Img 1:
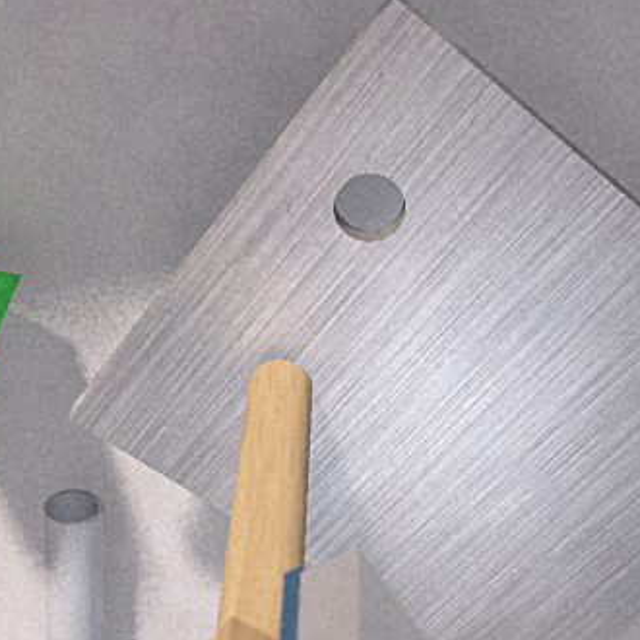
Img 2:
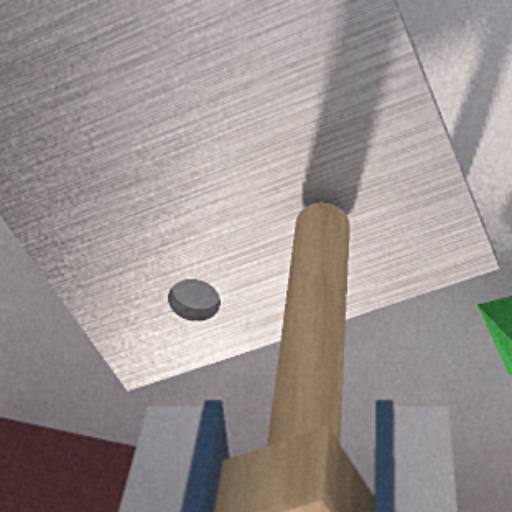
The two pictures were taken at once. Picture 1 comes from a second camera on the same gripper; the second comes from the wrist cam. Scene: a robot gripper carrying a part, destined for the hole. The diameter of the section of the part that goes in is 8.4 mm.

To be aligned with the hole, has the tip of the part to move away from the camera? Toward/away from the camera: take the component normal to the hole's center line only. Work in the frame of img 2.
yes

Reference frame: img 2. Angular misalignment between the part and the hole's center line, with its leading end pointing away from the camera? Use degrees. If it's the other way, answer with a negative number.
0

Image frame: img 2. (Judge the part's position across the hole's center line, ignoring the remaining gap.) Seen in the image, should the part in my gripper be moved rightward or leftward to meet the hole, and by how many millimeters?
Leftward, 18.0 mm

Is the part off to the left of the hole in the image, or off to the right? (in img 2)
It's off to the right.
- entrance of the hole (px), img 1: x=369, y=208
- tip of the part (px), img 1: x=280, y=388
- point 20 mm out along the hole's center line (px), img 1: x=371, y=285
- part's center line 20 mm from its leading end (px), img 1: x=272, y=477
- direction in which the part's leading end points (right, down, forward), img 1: [0.00, -0.60, 0.80]
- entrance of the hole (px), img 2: x=194, y=300
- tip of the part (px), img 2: x=322, y=226
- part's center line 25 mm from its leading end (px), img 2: x=314, y=325
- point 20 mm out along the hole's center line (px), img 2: x=174, y=379
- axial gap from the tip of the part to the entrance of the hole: 1.8 mm
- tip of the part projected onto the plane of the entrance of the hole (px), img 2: x=323, y=220
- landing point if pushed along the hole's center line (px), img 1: x=281, y=380
